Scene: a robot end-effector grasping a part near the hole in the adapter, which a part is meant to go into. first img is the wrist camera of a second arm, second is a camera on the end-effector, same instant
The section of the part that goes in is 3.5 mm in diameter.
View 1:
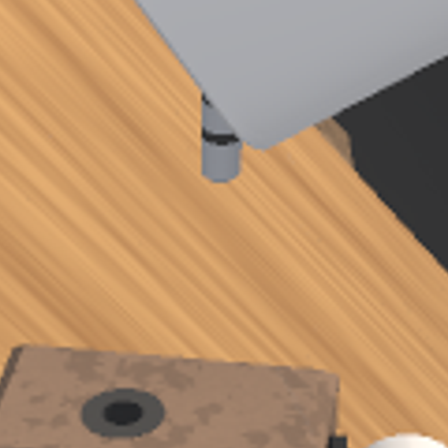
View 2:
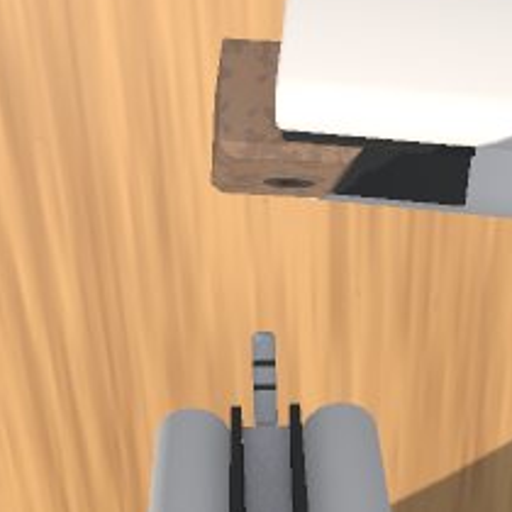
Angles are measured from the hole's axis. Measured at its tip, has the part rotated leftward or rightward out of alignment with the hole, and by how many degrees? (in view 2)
Leftward, 4.3°
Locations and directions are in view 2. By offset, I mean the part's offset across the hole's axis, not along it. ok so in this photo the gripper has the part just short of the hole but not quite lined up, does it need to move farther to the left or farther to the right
farther to the right
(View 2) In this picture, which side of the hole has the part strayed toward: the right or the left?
It has strayed toward the left.
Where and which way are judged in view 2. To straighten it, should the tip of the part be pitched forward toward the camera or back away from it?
The tip should be pitched forward toward the camera.
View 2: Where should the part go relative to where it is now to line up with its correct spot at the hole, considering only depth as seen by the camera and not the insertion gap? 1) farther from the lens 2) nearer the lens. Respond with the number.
1
